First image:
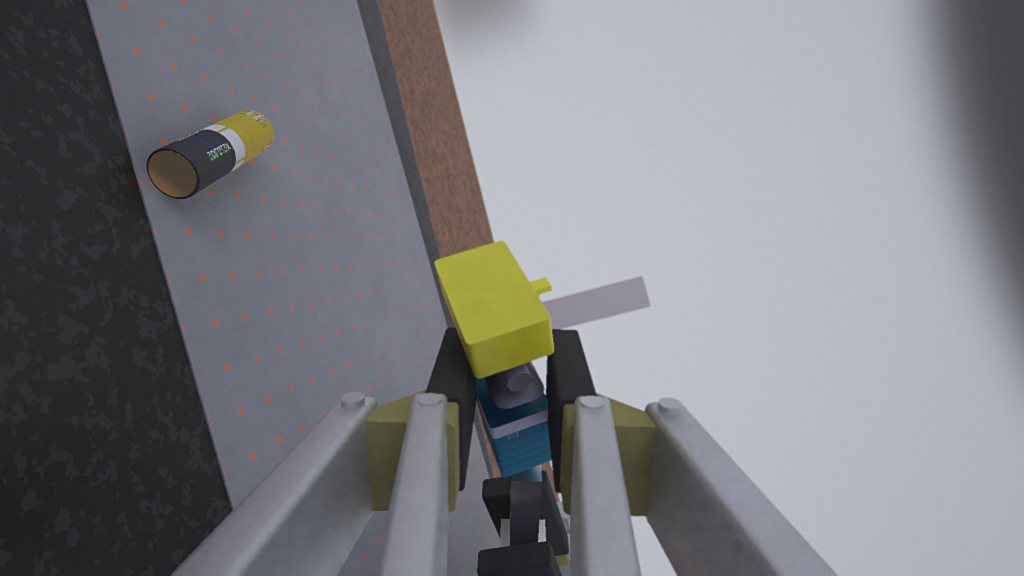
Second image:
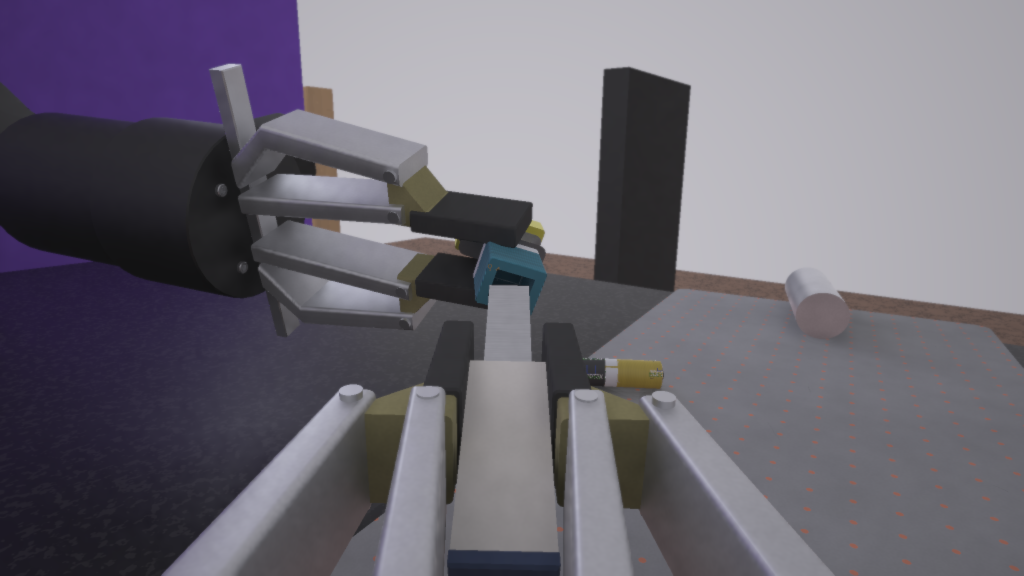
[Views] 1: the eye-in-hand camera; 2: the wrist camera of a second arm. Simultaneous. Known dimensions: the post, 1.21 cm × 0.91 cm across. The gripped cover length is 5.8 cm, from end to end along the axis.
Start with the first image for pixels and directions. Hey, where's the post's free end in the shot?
(526,464)

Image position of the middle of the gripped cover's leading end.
(519,441)

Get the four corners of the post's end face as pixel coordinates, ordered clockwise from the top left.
(511,448), (540,449), (541,481), (510,480)

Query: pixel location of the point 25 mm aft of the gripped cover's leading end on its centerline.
(507,384)

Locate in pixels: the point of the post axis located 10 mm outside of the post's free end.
(527,441)

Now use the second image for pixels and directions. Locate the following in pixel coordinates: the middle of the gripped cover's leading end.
(511,287)

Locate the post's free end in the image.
(508,297)

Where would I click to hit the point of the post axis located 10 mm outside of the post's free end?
(509,281)

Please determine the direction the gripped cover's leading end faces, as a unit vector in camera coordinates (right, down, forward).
[0.08, 0.41, -0.91]

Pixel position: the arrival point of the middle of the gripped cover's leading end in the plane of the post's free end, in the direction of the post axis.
(511,303)

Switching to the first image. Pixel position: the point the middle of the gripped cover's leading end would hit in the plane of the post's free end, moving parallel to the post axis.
(518,462)

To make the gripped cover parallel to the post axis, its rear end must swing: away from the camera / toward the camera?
away

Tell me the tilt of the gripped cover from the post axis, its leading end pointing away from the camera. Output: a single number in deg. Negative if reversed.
6.0

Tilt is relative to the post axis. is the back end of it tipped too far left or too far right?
left

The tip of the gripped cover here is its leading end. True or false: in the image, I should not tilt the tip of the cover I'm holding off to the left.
False

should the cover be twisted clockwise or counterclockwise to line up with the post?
clockwise

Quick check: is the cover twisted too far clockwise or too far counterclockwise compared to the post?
counterclockwise

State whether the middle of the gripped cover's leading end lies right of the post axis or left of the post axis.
left

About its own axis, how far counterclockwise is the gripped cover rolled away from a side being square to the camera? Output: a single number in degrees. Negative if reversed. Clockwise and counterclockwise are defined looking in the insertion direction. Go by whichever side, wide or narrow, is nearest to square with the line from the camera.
9.3

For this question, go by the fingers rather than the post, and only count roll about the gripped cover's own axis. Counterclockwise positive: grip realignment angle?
-19.1°

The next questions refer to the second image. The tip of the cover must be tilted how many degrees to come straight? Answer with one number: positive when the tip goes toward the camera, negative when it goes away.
-8.4°

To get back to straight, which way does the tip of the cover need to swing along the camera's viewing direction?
Away from the camera

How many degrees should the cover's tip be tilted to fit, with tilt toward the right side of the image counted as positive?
-5.7°

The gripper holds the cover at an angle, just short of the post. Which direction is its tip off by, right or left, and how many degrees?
Right, 5.7 degrees
